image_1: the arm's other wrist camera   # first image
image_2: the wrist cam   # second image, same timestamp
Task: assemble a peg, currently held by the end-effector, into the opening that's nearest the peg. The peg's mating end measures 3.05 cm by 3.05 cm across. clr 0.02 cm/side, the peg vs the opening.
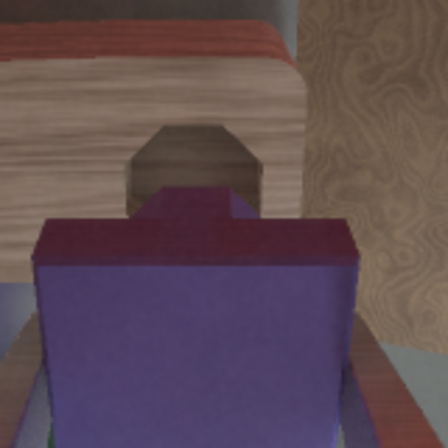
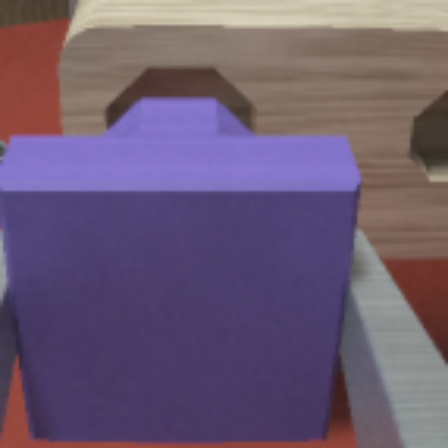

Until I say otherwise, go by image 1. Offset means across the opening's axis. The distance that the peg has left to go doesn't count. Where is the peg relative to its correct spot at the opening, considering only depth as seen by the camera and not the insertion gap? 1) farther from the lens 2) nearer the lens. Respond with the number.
1

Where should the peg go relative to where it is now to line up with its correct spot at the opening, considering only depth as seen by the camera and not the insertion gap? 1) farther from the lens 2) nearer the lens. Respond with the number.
2
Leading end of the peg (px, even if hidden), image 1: (195, 253)
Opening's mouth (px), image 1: (193, 189)
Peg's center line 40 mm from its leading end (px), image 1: (195, 371)
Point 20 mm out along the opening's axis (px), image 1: (193, 228)
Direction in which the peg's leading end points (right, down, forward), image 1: [0.00, -0.49, 0.87]
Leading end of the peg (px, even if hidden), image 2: (178, 173)
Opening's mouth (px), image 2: (180, 136)
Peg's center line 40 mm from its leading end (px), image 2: (178, 306)
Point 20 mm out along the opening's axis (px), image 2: (181, 183)
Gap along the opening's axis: 23.3 mm
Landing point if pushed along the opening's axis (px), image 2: (178, 118)
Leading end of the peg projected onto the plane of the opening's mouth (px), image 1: (195, 205)

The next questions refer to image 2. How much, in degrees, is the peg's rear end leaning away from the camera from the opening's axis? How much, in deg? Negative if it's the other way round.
0
